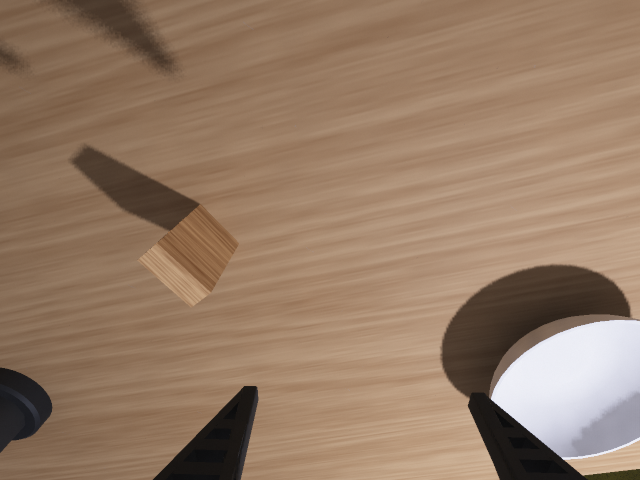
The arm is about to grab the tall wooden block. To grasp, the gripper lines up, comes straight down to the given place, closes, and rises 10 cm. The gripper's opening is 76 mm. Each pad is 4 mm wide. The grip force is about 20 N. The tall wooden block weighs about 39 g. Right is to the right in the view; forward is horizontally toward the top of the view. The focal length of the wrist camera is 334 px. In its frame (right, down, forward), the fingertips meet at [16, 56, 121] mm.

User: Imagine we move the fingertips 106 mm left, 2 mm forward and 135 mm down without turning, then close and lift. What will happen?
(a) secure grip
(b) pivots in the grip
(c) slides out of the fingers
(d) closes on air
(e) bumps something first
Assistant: a

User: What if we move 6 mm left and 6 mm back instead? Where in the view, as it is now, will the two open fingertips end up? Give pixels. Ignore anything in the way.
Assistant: [242, 404] and [448, 410]

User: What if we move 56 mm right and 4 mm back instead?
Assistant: [412, 403] and [622, 409]

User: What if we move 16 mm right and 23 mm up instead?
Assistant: [297, 456] and [553, 464]

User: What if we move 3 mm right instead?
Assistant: [266, 392] and [477, 398]
